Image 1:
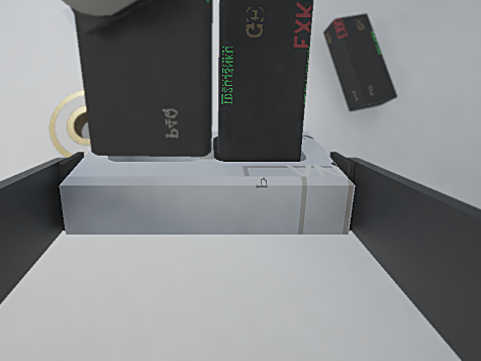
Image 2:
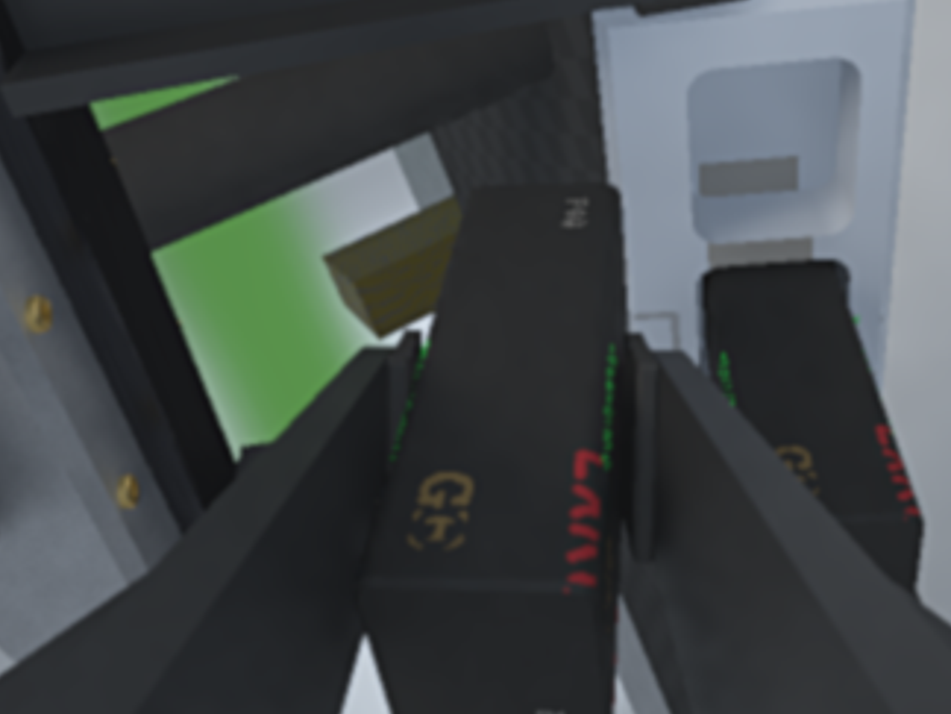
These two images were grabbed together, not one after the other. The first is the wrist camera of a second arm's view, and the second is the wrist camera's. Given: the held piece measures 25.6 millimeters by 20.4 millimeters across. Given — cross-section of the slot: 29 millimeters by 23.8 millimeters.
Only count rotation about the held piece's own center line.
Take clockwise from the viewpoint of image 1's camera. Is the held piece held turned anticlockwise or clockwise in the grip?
Anticlockwise
